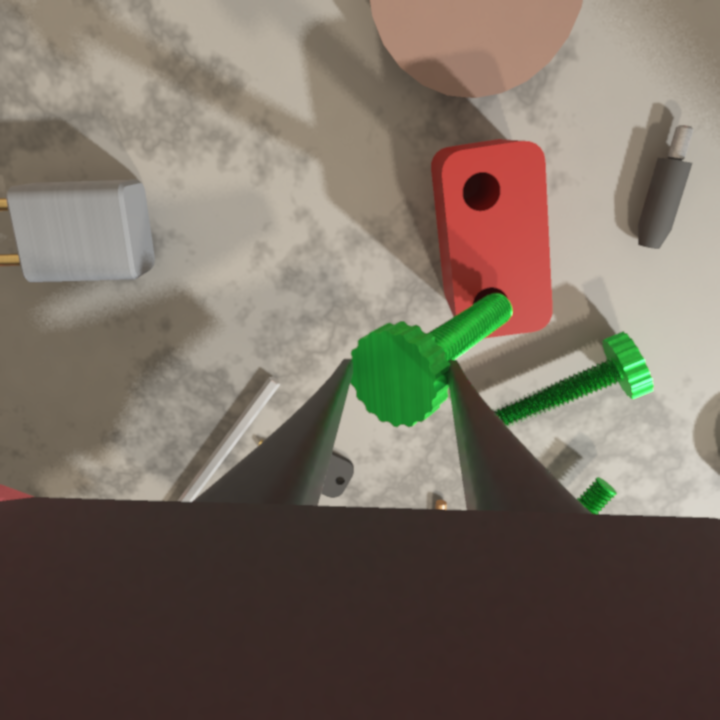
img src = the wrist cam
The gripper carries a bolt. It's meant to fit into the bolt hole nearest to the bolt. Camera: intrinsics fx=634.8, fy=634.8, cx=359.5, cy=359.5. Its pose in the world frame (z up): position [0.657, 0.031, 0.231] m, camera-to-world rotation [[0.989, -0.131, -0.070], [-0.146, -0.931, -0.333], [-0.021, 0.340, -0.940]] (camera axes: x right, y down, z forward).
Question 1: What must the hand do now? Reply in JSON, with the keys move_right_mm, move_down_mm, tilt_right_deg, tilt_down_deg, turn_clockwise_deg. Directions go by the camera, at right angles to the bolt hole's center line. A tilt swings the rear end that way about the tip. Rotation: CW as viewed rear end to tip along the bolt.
{"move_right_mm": -1.3, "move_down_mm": 0.1, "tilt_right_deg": 33, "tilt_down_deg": -3, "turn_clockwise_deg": 0}

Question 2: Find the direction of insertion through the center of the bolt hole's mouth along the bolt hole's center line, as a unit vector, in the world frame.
[0.00, 0.00, -1.00]

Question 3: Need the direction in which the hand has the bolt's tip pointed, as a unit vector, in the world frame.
[0.55, -0.03, -0.83]

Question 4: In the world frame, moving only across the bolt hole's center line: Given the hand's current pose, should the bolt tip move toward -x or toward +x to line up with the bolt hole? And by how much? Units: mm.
-x, 1.3 mm

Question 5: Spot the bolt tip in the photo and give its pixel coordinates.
x=497, y=308

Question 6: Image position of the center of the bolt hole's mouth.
x=490, y=304

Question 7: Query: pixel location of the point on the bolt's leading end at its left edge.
x=483, y=305

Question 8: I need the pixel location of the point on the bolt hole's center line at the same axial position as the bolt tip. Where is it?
x=493, y=308

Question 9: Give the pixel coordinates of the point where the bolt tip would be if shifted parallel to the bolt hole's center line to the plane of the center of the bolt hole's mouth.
x=494, y=304

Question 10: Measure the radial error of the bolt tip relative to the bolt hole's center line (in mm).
1.3 mm
